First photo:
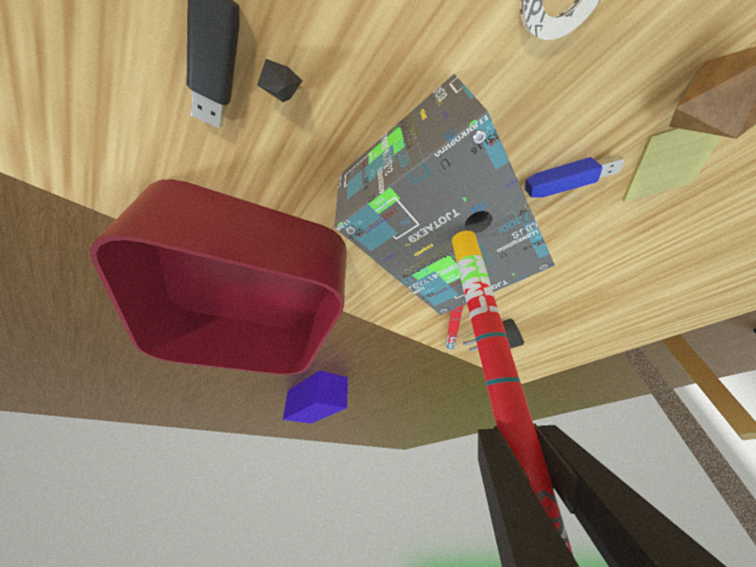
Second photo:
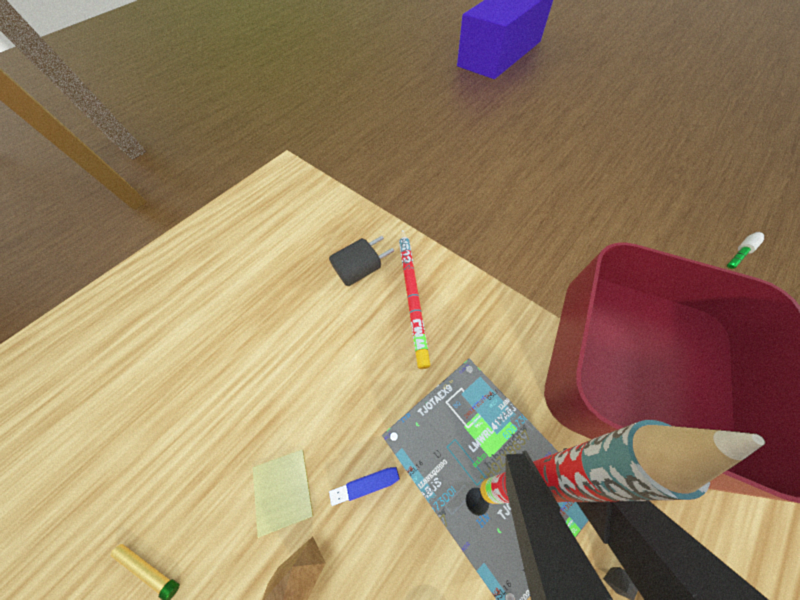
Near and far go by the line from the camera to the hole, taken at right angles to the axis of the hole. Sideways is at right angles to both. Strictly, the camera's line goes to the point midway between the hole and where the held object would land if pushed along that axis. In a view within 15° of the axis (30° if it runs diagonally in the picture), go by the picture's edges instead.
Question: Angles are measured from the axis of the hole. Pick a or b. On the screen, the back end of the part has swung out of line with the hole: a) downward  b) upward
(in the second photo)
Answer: b
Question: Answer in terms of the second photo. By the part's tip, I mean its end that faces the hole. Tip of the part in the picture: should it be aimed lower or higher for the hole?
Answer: higher
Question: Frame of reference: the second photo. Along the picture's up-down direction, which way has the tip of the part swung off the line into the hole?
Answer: Downward
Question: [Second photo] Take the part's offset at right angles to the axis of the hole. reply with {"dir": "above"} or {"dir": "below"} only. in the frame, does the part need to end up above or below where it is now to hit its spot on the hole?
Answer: {"dir": "below"}
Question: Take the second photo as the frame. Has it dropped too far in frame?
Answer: No
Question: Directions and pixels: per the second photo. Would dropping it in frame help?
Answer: Yes
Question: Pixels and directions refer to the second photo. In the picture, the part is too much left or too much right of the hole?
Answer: Too much right
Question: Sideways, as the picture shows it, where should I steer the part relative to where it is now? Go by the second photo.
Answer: Further left
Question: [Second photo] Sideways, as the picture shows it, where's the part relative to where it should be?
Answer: Too far right
